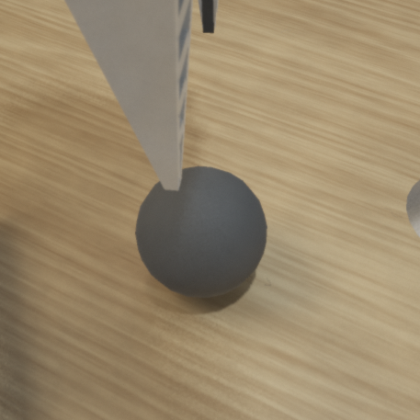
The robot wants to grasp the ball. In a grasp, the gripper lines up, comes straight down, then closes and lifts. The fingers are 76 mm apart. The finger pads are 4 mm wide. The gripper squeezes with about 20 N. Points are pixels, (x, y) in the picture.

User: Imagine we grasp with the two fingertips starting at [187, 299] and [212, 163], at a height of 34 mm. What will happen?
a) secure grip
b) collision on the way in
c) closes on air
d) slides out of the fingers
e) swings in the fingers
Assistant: a
